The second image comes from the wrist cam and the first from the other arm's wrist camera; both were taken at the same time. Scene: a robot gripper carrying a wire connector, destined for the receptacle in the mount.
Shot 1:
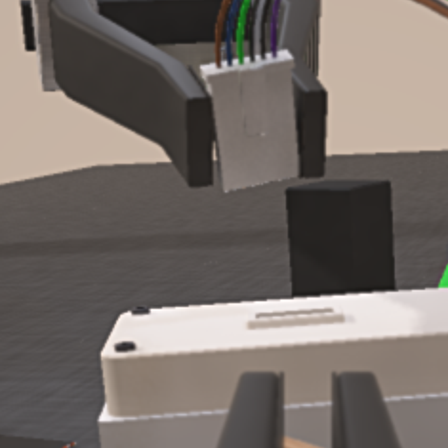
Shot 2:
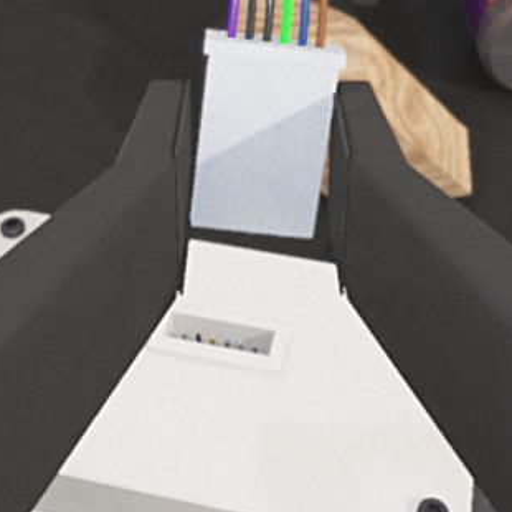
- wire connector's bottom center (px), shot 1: [259, 179]
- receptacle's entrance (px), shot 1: [294, 312]
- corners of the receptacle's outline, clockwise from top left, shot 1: [255, 313], [332, 307], [334, 312], [255, 318]
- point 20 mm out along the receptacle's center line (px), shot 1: [288, 228]
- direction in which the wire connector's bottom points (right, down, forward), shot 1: [0.07, 0.78, 0.62]
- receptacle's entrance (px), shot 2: [219, 333]
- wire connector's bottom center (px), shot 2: [250, 225]
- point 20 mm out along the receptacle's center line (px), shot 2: [217, 254]
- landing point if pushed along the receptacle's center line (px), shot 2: [249, 355]
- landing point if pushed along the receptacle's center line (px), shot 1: [269, 311]

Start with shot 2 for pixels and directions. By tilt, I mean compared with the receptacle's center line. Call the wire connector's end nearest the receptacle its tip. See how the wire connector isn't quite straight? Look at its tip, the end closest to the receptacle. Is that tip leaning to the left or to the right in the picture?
Left

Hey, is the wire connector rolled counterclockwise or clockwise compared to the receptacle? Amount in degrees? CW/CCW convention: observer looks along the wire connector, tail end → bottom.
counterclockwise, 13°

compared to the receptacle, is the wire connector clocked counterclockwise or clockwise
counterclockwise

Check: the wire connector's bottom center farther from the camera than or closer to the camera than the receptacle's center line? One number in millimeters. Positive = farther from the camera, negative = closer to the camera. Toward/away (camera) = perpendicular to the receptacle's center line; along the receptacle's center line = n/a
-4.6

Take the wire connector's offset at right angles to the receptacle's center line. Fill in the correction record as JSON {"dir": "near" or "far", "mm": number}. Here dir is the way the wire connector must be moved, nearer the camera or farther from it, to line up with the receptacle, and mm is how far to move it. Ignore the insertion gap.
{"dir": "far", "mm": 4.6}

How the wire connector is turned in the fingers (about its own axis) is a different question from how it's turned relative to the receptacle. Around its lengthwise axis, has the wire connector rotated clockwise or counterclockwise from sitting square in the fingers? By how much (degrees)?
counterclockwise, 2°

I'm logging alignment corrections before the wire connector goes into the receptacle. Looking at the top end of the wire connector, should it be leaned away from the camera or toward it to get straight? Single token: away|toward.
toward

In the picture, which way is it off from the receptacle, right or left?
right

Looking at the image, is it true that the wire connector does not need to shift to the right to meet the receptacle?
Yes

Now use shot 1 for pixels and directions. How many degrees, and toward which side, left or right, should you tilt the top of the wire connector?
2 degrees, right

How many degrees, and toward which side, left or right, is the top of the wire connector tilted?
2 degrees, left
